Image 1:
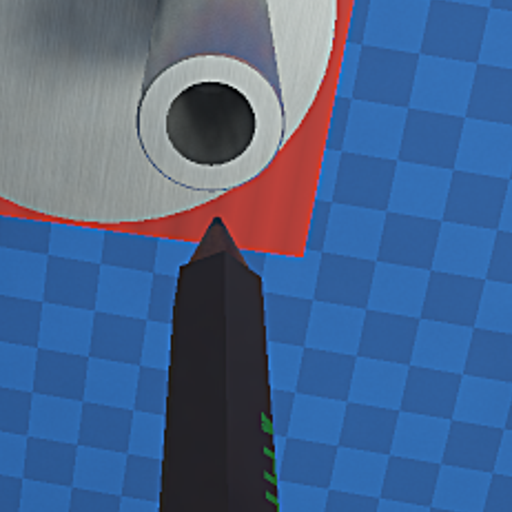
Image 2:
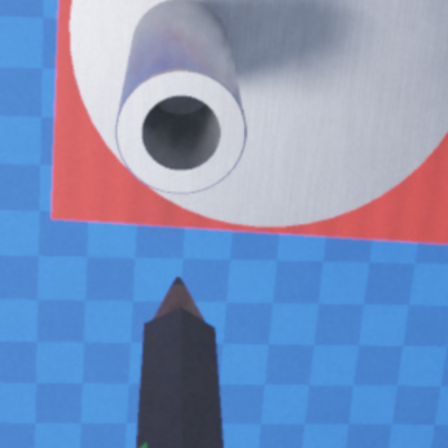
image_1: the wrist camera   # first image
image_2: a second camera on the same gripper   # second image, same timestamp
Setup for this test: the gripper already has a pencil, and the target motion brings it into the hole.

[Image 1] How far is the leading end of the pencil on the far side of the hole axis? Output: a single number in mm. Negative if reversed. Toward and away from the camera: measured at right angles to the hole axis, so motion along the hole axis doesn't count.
-5.1
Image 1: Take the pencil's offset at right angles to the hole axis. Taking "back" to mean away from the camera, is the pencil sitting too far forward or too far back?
too far forward
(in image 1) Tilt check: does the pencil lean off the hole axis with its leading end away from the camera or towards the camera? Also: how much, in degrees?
0°
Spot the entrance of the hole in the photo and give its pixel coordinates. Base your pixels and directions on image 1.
(210, 124)
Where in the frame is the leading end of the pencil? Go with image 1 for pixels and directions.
(217, 220)
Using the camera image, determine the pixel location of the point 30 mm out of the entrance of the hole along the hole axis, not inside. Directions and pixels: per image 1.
(209, 217)
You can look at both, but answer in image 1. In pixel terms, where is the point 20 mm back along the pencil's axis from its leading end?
(217, 318)
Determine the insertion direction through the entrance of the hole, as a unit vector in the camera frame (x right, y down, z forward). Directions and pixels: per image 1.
[0.00, -0.31, 0.95]
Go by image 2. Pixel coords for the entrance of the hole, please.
(181, 133)
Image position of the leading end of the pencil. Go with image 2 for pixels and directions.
(178, 279)
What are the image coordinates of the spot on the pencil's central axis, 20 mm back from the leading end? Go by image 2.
(178, 366)
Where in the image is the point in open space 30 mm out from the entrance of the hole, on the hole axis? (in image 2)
(181, 204)
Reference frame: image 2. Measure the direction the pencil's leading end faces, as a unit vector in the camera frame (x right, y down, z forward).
[0.00, -0.31, 0.95]
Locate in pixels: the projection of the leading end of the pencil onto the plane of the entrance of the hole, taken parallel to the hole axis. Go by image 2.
(178, 164)
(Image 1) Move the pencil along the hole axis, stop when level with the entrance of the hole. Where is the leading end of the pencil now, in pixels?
(217, 89)
